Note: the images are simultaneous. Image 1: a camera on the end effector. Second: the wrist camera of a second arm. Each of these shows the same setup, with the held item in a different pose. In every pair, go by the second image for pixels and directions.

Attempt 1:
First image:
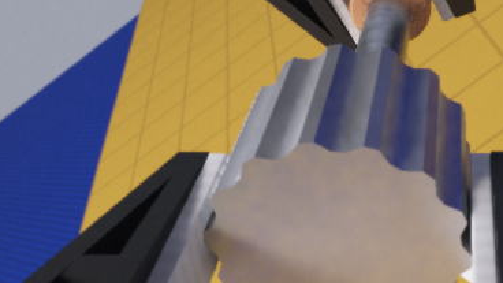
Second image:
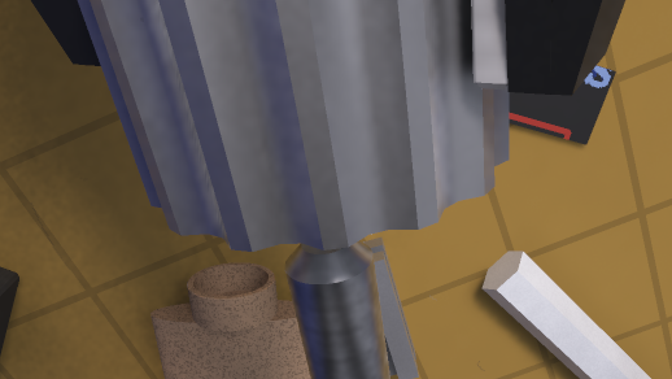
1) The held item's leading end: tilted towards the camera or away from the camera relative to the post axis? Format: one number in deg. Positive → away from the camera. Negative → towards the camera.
0

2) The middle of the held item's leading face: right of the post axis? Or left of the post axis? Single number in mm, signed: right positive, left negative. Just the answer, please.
1.6
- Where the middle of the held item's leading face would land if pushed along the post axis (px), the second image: [343, 236]

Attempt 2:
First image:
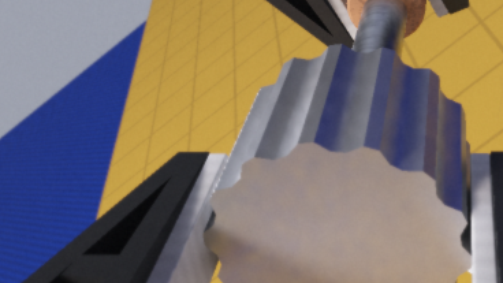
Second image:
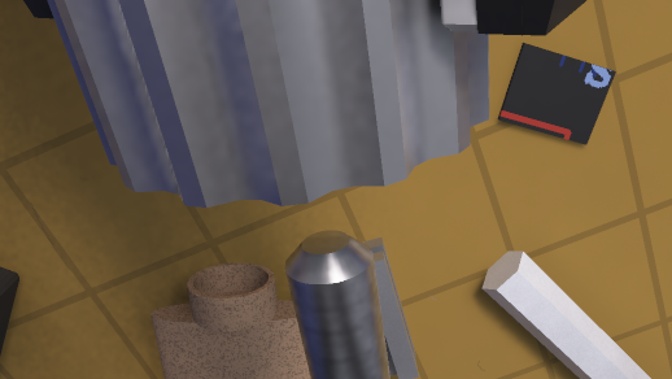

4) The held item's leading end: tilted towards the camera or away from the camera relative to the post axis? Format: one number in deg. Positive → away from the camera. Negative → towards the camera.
0

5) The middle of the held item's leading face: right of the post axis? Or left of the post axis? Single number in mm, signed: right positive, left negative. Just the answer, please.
0.0
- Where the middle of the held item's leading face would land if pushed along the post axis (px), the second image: [325, 242]

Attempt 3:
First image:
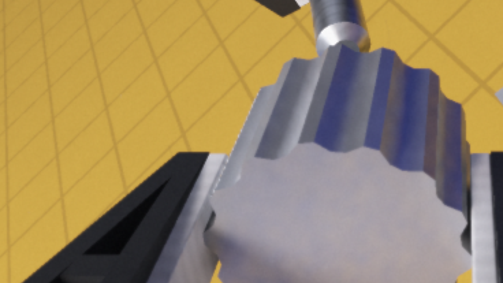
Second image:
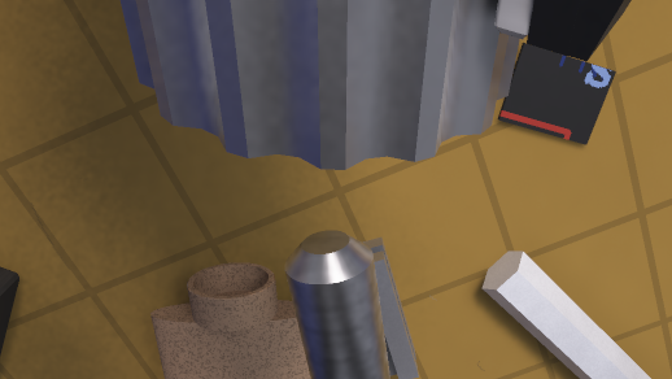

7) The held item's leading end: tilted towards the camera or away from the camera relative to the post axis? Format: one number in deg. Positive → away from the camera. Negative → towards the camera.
12

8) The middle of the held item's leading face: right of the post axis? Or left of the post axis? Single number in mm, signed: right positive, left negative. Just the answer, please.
2.8
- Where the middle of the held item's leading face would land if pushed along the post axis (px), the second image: [353, 217]

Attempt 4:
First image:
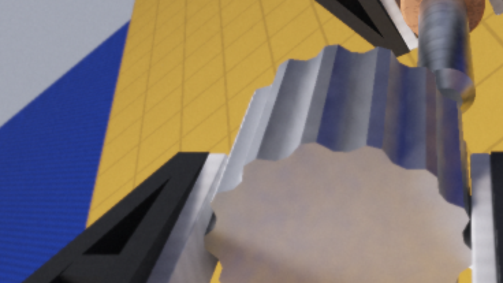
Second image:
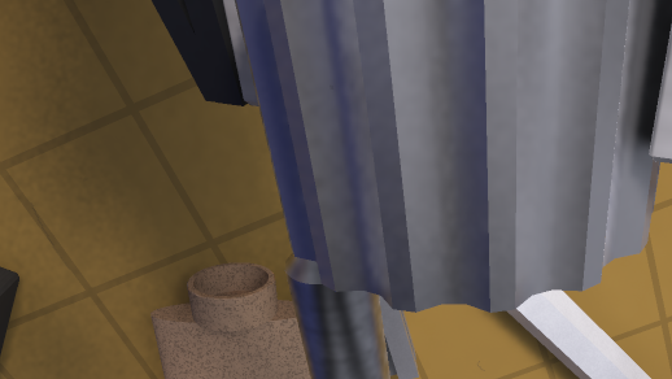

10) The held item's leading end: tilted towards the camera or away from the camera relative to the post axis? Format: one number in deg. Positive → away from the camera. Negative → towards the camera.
0

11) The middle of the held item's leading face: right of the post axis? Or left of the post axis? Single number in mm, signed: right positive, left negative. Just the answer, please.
12.0
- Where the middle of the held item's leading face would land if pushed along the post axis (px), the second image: [468, 243]

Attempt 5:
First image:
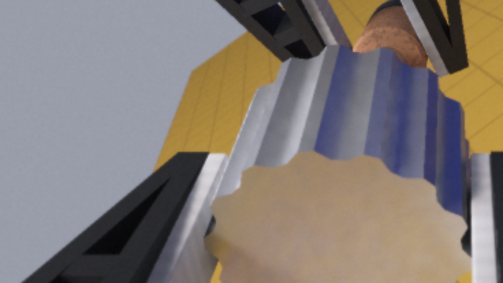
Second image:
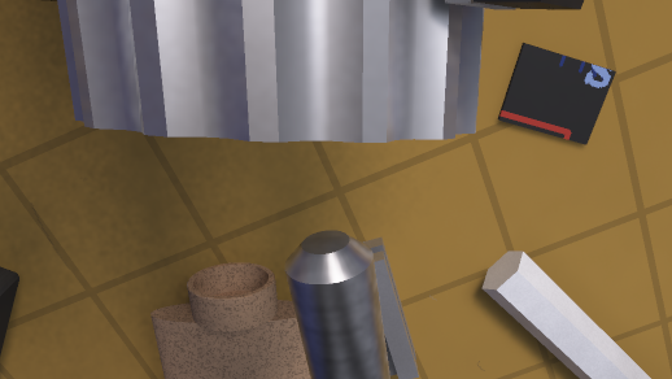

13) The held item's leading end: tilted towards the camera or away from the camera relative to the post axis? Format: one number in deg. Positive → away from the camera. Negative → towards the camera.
-14

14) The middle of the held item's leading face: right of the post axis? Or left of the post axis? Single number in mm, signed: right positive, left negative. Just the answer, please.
-1.3
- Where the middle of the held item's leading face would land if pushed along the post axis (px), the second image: [311, 249]

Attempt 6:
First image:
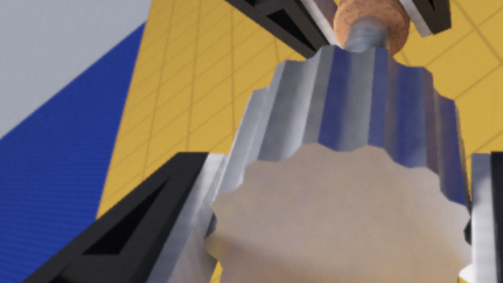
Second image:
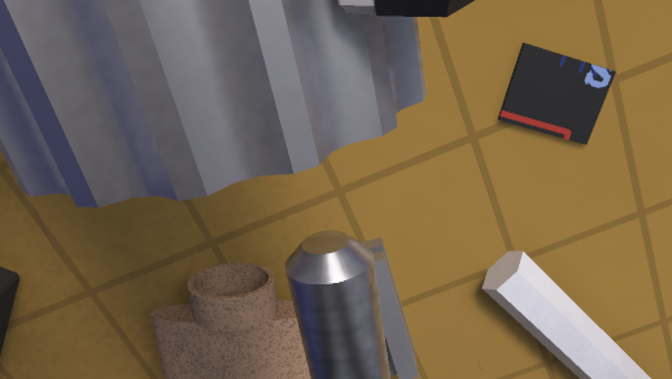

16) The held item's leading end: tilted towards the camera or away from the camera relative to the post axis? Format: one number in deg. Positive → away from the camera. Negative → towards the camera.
-2

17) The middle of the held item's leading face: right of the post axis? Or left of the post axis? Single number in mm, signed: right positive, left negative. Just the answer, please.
-5.3
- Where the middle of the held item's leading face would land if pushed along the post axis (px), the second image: [266, 267]
